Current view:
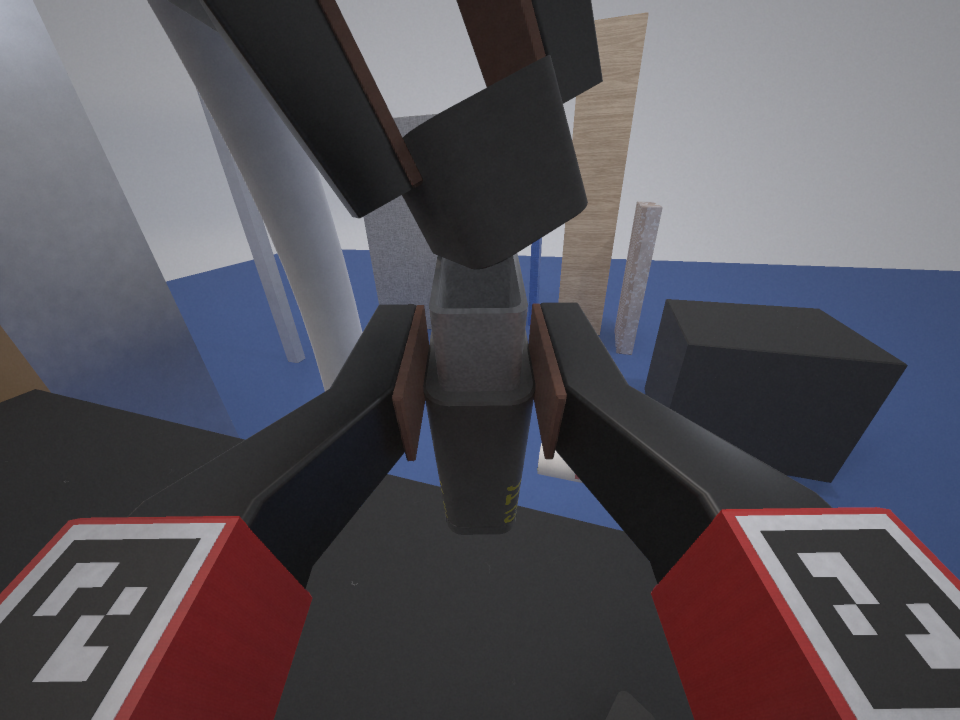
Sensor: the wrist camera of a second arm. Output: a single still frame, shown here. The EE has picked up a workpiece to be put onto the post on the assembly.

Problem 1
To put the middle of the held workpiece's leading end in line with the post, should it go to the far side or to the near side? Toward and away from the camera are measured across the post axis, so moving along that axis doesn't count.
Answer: near side

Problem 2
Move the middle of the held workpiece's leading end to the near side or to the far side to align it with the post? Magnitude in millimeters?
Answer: near side, 3.0 mm

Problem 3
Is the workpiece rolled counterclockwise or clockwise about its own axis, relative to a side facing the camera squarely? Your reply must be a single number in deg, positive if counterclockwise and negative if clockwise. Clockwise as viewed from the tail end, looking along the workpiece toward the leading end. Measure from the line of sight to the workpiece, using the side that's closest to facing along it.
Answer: +22

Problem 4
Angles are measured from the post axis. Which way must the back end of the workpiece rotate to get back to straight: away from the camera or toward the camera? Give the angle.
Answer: Toward the camera, 8°

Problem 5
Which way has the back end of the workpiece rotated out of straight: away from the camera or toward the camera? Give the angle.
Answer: Away from the camera, 8°

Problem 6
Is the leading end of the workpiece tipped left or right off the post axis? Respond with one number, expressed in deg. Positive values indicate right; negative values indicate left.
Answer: +24

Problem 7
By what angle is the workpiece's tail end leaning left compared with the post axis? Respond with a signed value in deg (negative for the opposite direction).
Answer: +24

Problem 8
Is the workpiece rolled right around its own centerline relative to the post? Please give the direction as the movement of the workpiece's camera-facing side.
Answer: yes

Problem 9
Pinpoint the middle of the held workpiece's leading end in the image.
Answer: (498, 231)

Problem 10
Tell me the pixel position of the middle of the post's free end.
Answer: (477, 274)

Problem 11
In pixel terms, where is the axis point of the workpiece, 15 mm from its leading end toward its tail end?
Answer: (463, 144)

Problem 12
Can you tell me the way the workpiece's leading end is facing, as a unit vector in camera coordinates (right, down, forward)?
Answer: [0.41, 0.75, 0.51]

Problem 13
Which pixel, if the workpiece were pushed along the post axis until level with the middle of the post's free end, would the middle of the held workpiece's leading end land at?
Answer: (497, 266)
